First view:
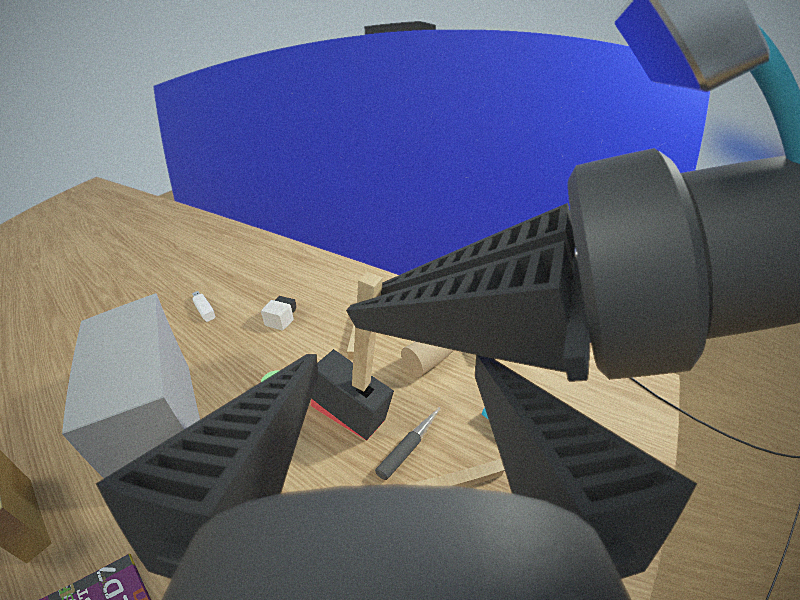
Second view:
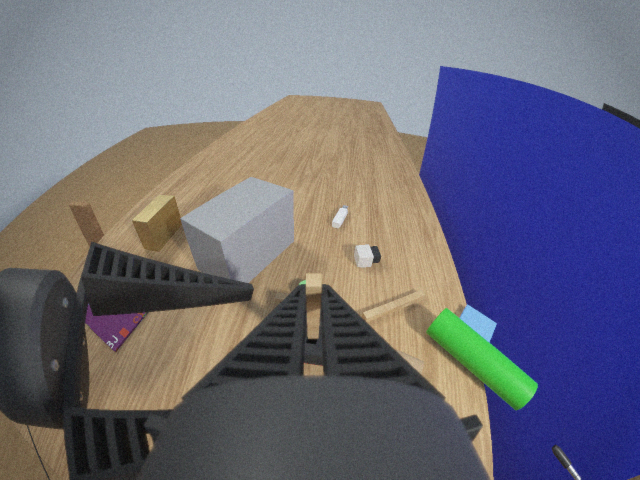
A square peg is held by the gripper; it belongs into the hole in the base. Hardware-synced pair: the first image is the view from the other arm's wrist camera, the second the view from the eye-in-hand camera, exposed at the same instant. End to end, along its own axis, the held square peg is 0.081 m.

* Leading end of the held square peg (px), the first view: (361, 383)
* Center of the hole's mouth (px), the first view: (365, 389)
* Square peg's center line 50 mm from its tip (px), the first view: (366, 326)
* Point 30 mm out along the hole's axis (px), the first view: (370, 360)
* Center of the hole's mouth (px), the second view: (311, 338)
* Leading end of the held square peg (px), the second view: (313, 333)
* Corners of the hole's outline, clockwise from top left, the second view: (307, 333), (317, 334), (316, 344), (305, 342)
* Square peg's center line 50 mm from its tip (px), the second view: (313, 306)
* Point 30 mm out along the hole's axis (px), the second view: (311, 326)
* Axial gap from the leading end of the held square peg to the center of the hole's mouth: 2.7 mm
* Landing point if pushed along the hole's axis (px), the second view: (313, 334)
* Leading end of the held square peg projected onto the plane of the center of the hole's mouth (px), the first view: (360, 386)
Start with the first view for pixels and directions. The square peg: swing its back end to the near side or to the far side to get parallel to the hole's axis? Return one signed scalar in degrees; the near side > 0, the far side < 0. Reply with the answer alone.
2
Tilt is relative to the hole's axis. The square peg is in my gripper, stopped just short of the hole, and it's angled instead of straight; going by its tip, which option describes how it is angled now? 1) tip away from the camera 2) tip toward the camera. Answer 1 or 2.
2
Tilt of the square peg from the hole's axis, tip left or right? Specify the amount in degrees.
Right, 3°
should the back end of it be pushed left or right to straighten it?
right
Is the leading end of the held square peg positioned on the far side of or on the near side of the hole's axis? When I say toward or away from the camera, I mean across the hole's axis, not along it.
Far side
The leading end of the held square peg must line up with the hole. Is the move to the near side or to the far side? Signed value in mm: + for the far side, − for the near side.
-2.2
